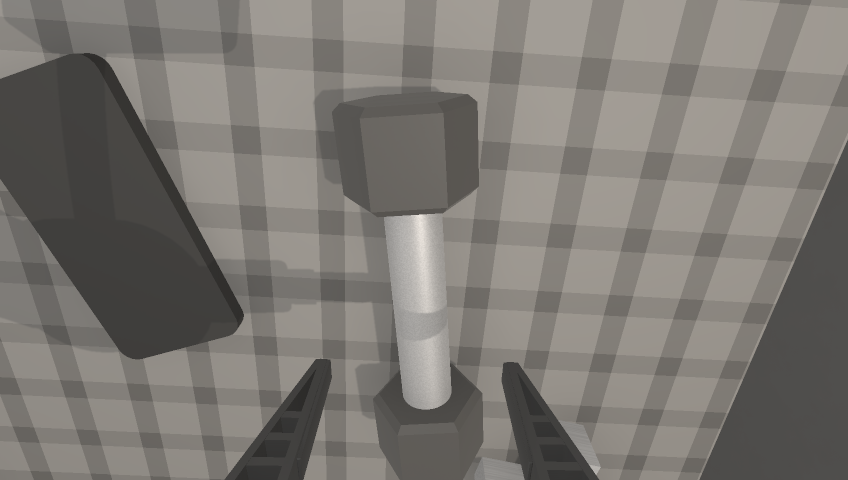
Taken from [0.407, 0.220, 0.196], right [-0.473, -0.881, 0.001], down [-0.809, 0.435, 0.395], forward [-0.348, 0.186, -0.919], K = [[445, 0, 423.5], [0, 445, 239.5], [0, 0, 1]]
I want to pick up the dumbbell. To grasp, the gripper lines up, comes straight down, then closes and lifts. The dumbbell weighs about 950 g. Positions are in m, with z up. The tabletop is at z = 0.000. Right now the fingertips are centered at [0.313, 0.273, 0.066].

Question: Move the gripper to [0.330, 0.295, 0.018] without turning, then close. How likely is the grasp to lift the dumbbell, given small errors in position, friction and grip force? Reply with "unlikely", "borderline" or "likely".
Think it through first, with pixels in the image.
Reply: Open fingertips: [291, 292] and [426, 295]
Their height above the table: 0.018 m
Way in: a finger hits the dumbbell at [427, 323].
Answer: unlikely

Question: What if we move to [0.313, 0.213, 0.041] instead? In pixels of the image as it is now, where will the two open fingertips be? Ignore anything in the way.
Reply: [474, 266] and [633, 269]

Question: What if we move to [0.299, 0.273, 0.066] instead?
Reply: [351, 394] and [517, 397]

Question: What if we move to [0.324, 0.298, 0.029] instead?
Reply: [287, 317] and [428, 320]

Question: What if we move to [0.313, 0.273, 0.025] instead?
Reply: [348, 308] and [487, 310]

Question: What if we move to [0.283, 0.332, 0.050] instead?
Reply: [263, 444] and [403, 446]

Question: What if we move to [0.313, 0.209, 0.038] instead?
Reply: [483, 258] and [640, 261]

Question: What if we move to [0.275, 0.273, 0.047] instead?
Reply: [388, 403] and [531, 405]

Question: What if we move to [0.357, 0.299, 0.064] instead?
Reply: [201, 301] and [382, 305]
